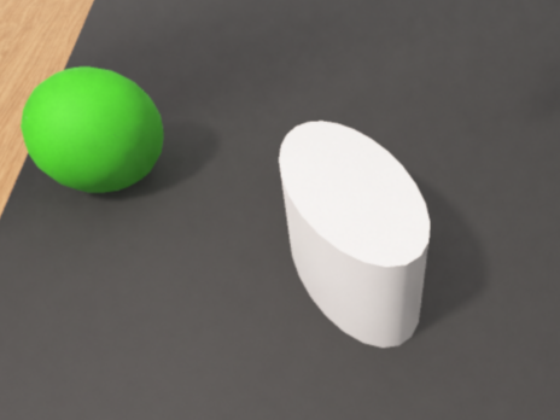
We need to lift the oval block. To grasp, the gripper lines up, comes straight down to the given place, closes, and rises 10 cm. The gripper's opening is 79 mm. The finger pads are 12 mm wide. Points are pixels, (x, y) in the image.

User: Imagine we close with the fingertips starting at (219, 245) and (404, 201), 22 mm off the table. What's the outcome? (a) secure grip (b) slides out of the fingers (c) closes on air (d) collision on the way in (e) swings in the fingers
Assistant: a
